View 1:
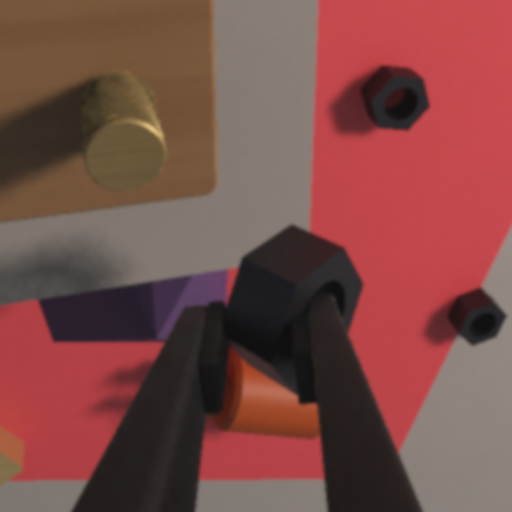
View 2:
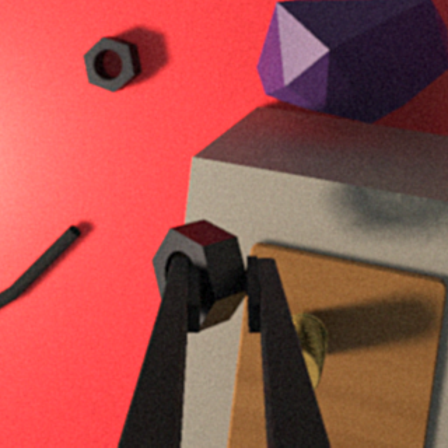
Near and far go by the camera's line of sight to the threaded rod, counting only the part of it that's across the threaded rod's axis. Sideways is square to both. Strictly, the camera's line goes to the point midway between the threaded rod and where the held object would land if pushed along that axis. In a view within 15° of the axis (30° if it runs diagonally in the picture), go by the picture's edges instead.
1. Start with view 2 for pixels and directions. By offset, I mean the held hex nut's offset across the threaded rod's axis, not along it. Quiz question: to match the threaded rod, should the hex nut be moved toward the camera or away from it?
Away from it
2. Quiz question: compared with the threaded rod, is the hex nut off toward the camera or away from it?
Toward it
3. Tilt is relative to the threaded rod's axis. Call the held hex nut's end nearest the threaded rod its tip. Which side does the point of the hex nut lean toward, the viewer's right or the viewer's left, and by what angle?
The viewer's right, 32°
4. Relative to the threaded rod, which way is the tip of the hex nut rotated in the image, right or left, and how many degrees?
Right, 32 degrees
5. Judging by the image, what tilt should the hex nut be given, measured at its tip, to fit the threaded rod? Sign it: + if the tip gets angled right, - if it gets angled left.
-32°
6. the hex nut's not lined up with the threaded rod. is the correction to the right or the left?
to the right
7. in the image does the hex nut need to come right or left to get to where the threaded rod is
right
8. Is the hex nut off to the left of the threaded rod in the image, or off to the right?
It's off to the left.
